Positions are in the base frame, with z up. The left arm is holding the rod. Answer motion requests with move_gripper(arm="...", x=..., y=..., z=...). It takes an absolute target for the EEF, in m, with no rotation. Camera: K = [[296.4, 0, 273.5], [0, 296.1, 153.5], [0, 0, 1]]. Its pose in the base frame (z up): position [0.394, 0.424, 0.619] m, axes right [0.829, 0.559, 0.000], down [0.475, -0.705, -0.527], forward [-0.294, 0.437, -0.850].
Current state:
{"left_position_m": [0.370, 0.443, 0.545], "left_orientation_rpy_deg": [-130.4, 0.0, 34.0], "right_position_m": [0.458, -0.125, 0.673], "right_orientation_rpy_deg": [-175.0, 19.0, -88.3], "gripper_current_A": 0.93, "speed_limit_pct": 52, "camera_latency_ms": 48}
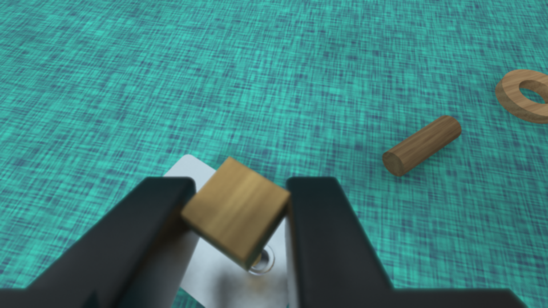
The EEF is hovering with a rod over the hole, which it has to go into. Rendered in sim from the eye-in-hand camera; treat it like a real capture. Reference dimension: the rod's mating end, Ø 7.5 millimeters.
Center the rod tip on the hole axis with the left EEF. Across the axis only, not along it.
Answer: move_gripper(arm="left", x=0.371, y=0.446, z=0.545)
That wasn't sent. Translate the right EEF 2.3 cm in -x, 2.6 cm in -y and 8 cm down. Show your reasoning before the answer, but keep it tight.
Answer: Now at [0.458, -0.125, 0.673]
Move by [-0.023, -0.026, -0.080]
x: 0.458 - 0.023 = 0.435
y: -0.125 - 0.026 = -0.151
z: 0.673 - 0.080 = 0.593
So: move_gripper(arm="right", x=0.435, y=-0.151, z=0.593)
